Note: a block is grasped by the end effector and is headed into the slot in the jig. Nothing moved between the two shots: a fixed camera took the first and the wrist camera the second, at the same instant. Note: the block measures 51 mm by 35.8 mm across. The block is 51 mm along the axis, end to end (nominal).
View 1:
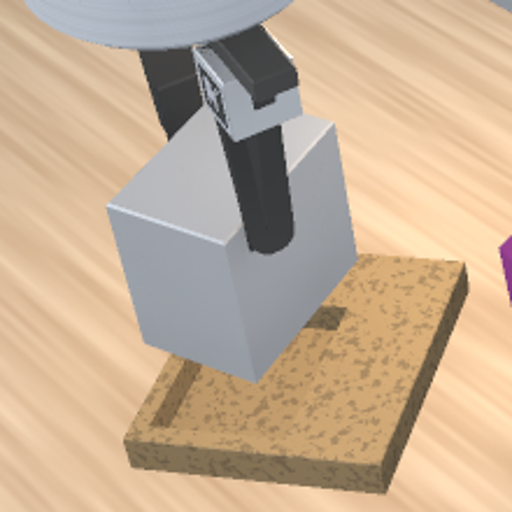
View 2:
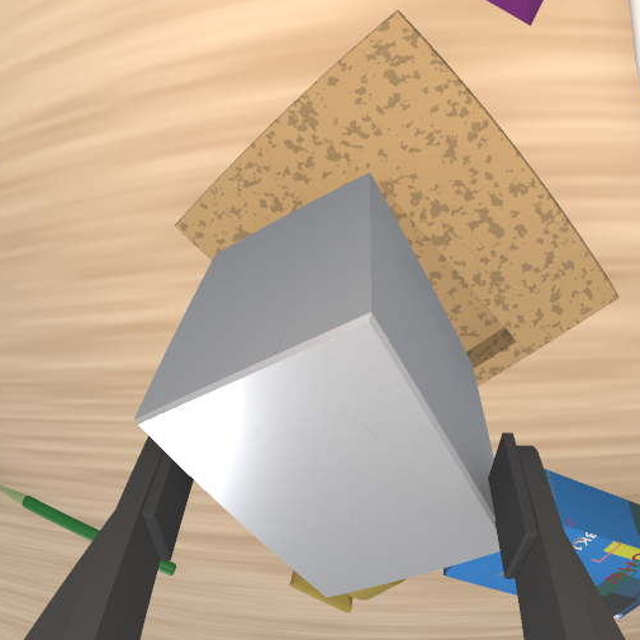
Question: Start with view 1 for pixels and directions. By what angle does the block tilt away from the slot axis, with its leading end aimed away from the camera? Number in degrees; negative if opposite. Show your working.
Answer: Leading end at (253, 302)
50 mm back along its center line: (222, 164)
If it were straight, that would be at (218, 154)
The difference has a component of 9.9 px toward the camera
At about 2.22 px/mm, that's 9.9 / 2.22 = 4.5 mm
Its tail end leans asin(4.5 / 50) = 5° that way, so its leading end points away from the camera
Answer: 5
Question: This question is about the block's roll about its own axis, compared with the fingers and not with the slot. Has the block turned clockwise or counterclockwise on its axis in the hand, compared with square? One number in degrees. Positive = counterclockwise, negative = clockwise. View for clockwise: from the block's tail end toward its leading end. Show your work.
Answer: Across its leading end, its midline runs from (200, 284) to (307, 321)
Square in the fingers, that would run from (226, 266) to (281, 340)
So it's rolled about 31° counterclockwise
Answer: 31
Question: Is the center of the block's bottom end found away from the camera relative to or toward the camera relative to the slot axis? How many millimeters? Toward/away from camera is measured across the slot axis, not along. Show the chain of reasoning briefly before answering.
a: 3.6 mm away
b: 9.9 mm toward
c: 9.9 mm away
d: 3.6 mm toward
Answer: View 1: leading end at (253, 302), slot at (251, 365)
View 2: leading end at (351, 310), slot at (390, 310)
Let g be the gap along the axis, d the offset away from view 1's camera, and s the offset to the right in view 1
s ≈ 4.4 mm
In view 1 it looks 16.4 mm out along the axis: 0.76 g + 0.65 d = 16.4
In view 2 it looks -8.3 mm across the axis (right is positive): -0.96 d + 0.27 s = -8.3
Solving: g = 13.1 mm, d = 9.9 mm
Answer: c
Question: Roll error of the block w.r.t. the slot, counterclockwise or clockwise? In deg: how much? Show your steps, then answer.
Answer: Across its leading end, its midline runs from (200, 284) to (307, 321)
Matched to the slot, that would run from (193, 295) to (313, 310)
So it's rolled about 14° clockwise
Answer: Clockwise, 14°
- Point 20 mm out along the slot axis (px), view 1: (237, 309)
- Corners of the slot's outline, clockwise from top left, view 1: (220, 296), (347, 307), (284, 439), (149, 426)
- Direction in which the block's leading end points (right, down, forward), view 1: [0.03, 0.73, 0.68]
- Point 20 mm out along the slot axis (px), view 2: (384, 358)
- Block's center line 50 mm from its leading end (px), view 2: (342, 494)
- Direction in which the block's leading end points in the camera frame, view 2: [0.03, -0.59, 0.81]
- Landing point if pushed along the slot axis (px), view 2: (357, 281)
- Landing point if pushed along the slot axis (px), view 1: (262, 338)
